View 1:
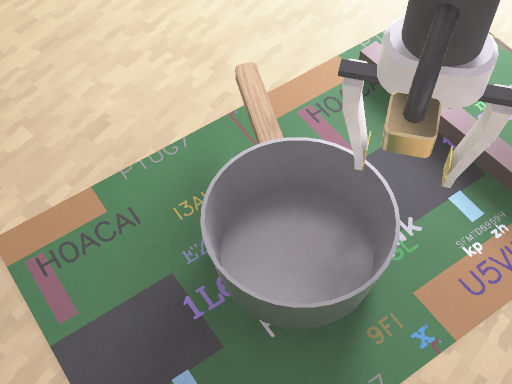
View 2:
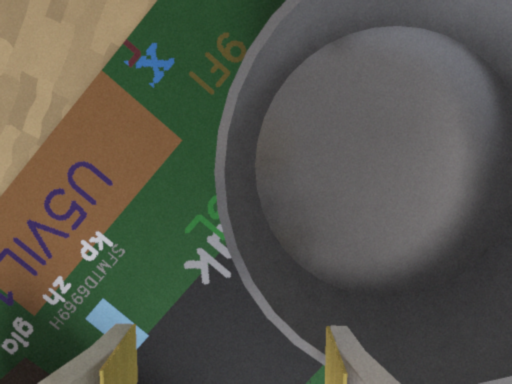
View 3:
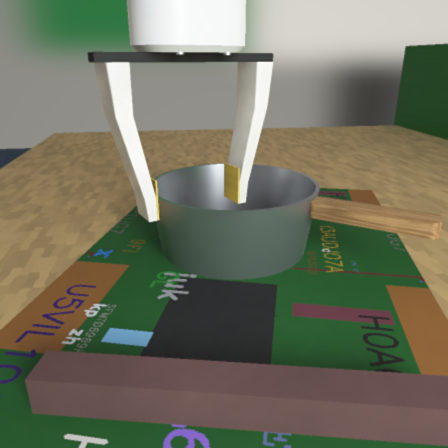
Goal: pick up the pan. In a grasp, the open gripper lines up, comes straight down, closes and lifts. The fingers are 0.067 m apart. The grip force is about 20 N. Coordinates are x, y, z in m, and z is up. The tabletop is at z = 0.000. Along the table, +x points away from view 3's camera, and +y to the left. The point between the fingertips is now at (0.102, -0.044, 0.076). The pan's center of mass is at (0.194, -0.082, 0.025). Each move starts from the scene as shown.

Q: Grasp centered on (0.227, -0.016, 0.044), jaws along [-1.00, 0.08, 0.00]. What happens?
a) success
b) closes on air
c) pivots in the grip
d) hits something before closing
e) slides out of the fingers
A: d

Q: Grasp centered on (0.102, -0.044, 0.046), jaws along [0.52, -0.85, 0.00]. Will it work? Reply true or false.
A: false
